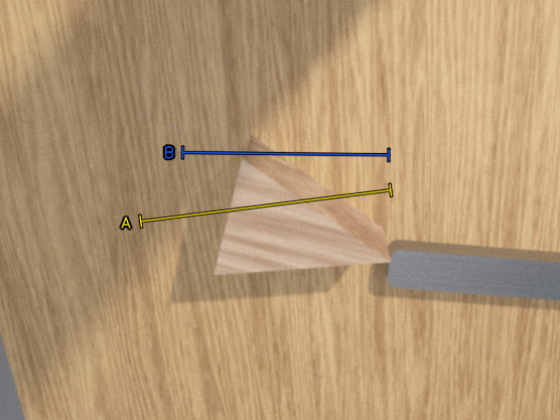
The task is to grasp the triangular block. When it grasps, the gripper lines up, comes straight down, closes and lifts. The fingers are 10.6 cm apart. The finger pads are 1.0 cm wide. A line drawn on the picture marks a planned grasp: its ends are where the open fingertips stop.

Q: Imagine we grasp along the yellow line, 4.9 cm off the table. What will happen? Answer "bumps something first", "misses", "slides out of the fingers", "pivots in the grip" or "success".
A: misses
